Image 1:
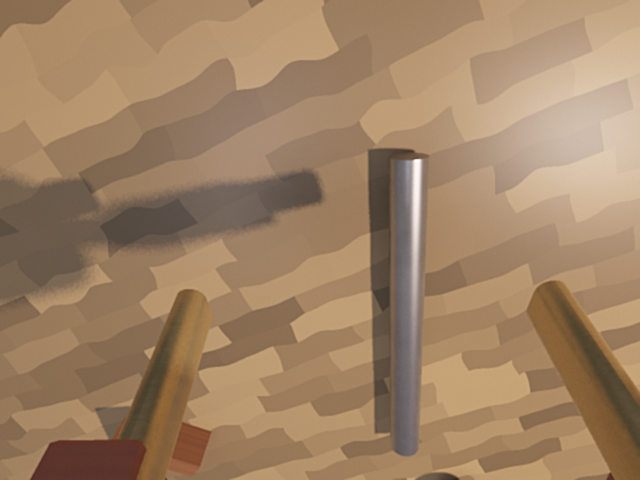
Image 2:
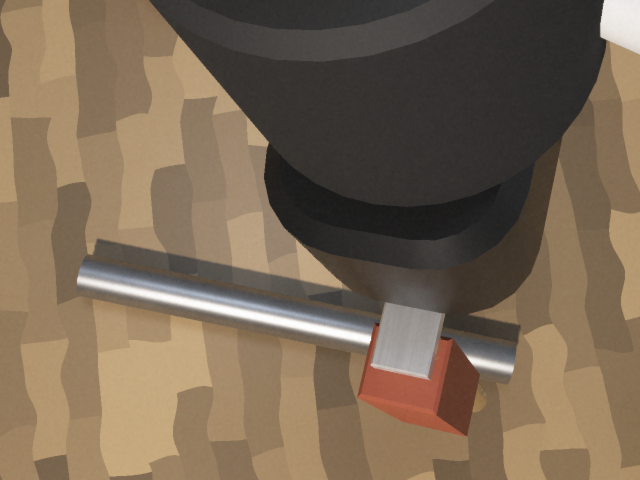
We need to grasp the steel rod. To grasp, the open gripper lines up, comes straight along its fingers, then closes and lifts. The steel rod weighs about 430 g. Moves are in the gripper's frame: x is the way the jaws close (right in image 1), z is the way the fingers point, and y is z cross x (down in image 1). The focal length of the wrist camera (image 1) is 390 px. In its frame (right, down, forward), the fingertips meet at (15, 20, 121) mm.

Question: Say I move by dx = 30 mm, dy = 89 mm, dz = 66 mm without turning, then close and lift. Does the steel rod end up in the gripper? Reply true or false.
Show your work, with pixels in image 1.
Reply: Open fingertips: (319, 325) and (490, 321)
Their height above the table: 8 mm
Way in: clear.
The fingers overlap it by 13 mm from their tips.
Width at the pads: 18 mm
Once gripped, the pads press on it head-on.
Weight: about 430 g
Center of mass: (406, 323)
The pads can hold that.
Answer: true

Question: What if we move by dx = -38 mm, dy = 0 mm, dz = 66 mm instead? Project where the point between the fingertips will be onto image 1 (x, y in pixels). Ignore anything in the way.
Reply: (270, 196)

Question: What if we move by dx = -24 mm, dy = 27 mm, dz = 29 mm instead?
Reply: (300, 297)

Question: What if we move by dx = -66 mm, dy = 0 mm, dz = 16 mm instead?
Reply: (174, 273)
